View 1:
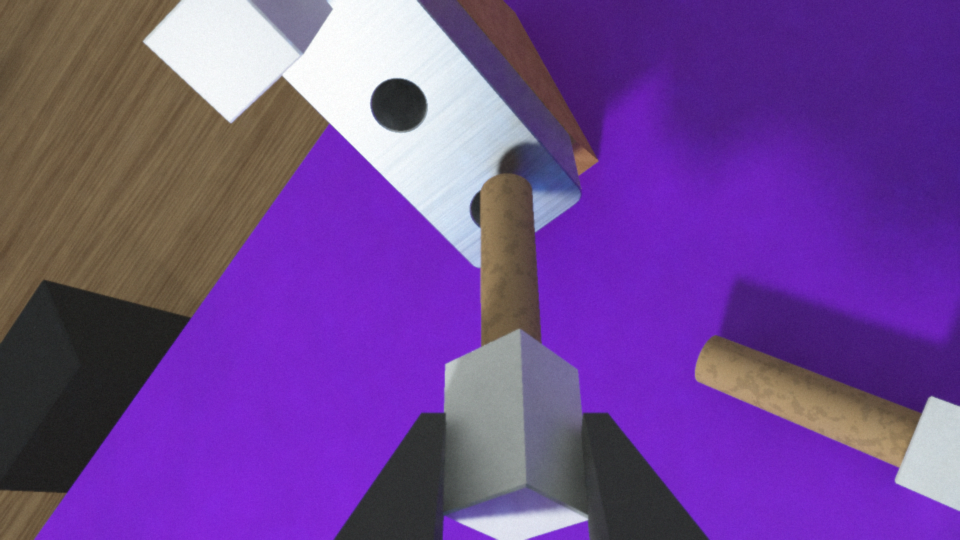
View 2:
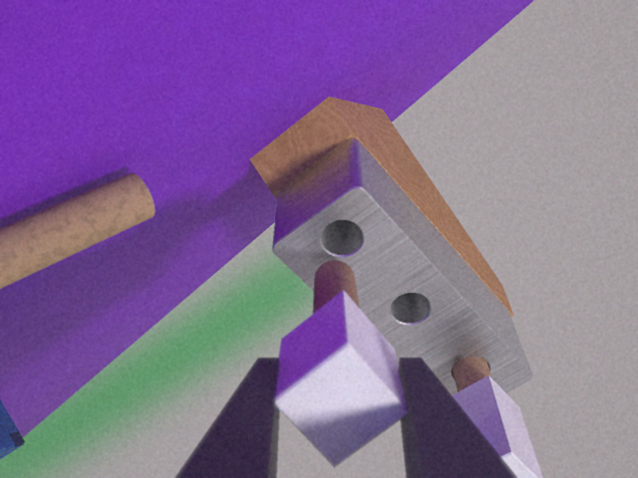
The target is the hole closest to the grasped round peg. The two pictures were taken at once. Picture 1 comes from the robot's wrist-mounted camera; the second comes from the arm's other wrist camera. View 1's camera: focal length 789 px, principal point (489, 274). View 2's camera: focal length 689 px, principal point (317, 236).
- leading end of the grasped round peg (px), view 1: (506, 192)
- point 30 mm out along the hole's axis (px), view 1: (497, 263)
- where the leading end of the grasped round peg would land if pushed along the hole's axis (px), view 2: (334, 263)
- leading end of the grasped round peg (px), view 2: (334, 279)

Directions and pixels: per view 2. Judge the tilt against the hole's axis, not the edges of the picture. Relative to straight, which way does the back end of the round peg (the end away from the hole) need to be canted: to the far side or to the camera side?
Far side
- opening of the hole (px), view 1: (496, 209)
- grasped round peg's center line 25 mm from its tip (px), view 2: (335, 304)

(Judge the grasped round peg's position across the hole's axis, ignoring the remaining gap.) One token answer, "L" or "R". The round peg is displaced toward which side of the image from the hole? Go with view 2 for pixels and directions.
L

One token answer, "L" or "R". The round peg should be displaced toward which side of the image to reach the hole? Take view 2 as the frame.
R
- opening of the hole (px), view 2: (341, 238)

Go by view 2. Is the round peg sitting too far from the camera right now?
Yes

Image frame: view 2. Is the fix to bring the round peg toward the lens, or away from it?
Toward the lens, 10.5 mm.
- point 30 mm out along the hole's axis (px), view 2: (344, 289)
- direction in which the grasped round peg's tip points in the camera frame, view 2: [0.01, -0.25, 0.97]
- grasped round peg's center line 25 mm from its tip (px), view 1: (508, 261)
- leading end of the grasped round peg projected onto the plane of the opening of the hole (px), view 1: (505, 176)
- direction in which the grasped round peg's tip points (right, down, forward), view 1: [-0.01, -0.78, 0.63]

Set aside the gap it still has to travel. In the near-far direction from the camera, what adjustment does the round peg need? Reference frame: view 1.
Move it farther from the camera.

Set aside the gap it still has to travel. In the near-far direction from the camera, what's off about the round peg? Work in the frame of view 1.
It's too near the camera.

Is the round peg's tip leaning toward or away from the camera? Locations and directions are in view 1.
It's leaning toward the camera.

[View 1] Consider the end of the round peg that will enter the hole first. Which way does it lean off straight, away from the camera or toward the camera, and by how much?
Toward the camera, 18°

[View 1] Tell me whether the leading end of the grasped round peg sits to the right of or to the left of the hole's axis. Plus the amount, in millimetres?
3.0 mm right

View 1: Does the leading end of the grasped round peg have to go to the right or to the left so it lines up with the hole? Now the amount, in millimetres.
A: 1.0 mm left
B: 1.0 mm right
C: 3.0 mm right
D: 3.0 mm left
D
